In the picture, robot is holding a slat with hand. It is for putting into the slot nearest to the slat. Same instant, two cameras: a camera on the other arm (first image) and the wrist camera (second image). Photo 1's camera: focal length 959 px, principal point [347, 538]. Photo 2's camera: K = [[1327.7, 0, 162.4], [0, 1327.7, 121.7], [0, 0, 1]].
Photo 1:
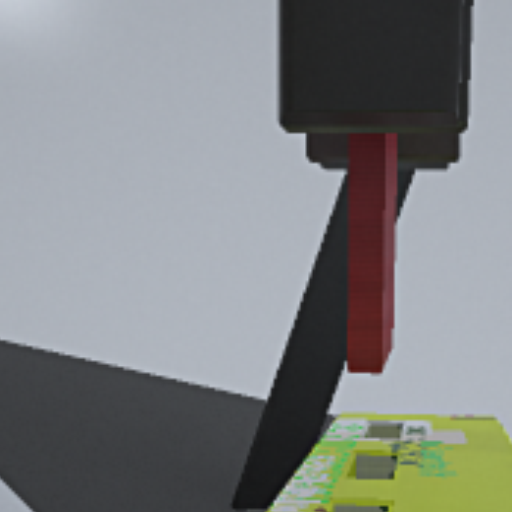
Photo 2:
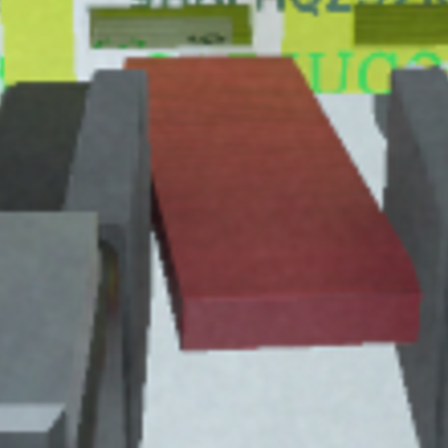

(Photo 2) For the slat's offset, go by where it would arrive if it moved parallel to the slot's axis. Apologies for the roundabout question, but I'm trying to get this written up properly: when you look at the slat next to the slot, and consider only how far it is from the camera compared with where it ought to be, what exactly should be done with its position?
Move it closer to the camera
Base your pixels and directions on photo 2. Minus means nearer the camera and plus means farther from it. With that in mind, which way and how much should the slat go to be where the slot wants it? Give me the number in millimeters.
-2 mm
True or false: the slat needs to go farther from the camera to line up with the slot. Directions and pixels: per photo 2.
False
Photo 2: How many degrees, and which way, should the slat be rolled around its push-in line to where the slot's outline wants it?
3° counterclockwise.
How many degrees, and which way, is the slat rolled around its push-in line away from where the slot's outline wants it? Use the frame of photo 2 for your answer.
3° clockwise.
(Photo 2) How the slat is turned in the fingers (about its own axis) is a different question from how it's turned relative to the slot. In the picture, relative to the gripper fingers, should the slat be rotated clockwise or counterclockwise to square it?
It should be rotated counterclockwise.
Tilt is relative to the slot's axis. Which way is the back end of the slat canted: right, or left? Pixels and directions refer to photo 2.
It's canted right.
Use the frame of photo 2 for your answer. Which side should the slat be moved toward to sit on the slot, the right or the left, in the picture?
left
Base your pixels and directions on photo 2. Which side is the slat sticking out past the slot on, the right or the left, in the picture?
right
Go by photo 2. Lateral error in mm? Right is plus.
5 mm
